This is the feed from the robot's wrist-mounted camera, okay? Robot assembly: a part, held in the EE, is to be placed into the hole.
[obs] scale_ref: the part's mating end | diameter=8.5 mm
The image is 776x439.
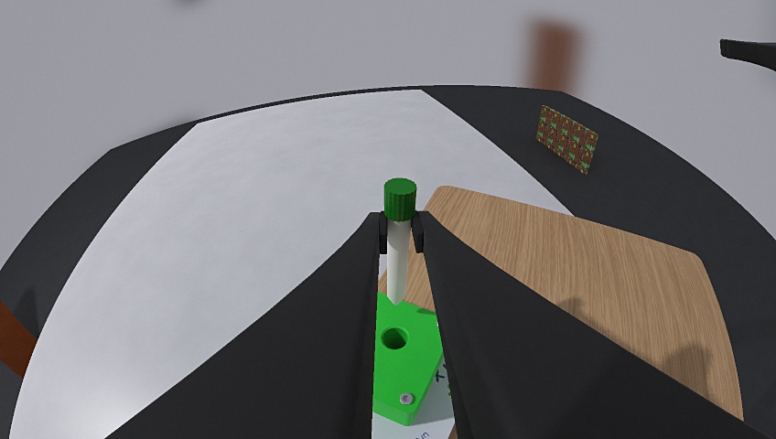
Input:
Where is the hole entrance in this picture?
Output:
[395, 337]
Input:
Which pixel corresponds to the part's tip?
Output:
[395, 303]
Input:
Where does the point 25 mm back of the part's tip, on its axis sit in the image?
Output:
[397, 268]
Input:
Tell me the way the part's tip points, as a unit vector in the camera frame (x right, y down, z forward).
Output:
[-0.01, 0.79, 0.62]
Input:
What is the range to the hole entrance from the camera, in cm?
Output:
14.0 cm
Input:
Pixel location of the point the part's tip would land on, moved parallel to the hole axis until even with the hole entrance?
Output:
[396, 315]
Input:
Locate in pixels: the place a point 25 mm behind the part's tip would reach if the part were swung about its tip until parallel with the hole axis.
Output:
[395, 268]
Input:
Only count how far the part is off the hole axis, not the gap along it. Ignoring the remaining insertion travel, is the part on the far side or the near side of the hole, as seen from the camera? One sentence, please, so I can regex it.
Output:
It is on the far side.
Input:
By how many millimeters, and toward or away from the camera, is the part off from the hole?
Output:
13.0 mm away from the camera.
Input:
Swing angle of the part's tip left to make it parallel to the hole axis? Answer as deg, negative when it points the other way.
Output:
-2
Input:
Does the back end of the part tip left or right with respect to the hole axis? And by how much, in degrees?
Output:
2 degrees right
